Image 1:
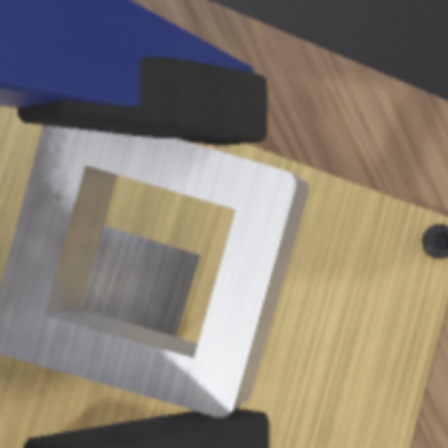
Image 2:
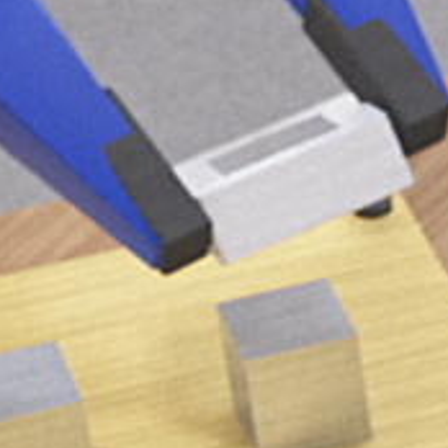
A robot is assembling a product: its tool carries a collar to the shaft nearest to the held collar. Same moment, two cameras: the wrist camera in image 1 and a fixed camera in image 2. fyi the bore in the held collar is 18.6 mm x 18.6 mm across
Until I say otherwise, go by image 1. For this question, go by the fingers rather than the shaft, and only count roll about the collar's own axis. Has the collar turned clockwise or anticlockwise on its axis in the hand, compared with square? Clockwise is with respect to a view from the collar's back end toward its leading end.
clockwise

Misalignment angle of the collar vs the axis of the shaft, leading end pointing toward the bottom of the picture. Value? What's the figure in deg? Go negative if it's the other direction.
-4

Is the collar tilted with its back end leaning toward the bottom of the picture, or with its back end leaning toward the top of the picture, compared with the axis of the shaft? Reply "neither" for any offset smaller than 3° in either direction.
down

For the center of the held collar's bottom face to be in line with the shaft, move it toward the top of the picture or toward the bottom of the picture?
down

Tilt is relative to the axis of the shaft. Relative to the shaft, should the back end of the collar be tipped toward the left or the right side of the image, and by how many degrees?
Toward the right side, 24 degrees

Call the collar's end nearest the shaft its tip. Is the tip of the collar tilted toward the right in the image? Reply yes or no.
yes
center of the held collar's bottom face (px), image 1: (168, 261)
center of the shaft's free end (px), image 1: (126, 293)
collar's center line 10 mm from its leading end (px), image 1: (142, 262)
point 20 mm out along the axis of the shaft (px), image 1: (141, 289)
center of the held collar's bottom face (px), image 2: (302, 211)
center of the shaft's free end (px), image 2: (286, 318)
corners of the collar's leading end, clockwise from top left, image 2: (191, 238), (378, 158), (417, 184), (222, 268)
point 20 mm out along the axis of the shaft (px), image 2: (268, 207)
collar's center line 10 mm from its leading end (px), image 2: (275, 150)
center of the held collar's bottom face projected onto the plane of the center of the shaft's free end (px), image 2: (319, 319)
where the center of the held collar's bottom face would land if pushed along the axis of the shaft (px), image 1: (150, 268)

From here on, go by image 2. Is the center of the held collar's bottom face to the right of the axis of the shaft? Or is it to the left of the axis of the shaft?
right
